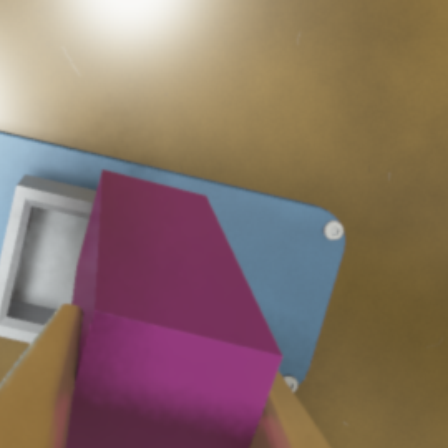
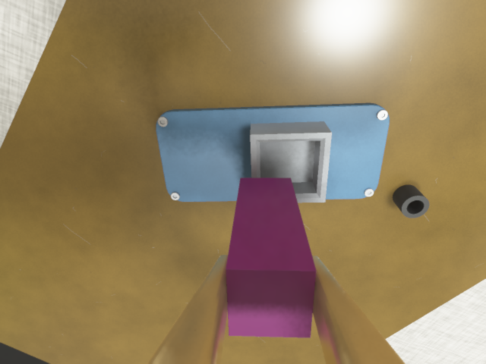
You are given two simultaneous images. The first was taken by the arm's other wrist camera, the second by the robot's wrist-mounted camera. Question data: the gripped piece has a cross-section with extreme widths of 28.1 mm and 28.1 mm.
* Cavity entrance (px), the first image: (75, 277)
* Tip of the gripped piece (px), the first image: (140, 231)
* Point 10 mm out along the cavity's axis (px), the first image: (74, 289)
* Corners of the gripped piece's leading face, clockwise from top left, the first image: (102, 168), (206, 195), (176, 291), (76, 266)
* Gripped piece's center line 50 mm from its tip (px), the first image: (150, 318)
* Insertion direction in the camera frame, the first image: [0.00, -0.14, 0.99]
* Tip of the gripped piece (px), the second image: (265, 200)
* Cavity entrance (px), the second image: (289, 170)
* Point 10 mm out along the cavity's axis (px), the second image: (291, 178)
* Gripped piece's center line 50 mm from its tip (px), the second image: (267, 250)
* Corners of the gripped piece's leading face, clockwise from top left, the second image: (240, 177), (290, 177), (288, 222), (241, 221)
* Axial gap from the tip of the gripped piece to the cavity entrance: 3.3 mm
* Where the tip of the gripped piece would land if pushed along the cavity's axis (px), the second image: (265, 197)
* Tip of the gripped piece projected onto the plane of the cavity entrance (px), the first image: (139, 228)

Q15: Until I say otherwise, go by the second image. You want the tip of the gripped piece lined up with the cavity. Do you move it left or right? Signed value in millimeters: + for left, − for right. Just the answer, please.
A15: -15.8

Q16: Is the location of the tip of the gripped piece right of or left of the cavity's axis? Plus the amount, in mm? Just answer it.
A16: Left, 15.8 mm

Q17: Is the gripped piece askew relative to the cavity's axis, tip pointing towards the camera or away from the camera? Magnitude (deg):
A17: Away, 6.2 degrees

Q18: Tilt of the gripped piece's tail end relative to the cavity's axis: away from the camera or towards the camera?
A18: Towards

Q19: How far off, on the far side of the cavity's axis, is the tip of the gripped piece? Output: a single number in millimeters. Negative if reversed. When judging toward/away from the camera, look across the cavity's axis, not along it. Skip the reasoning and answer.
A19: 15.5

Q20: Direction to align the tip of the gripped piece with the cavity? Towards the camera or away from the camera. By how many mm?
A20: Towards, 15.5 mm

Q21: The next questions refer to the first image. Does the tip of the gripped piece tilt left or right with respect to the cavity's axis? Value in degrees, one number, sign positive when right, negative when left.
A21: 1.2

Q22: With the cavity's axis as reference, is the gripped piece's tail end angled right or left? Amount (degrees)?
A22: Left, 1.2 degrees
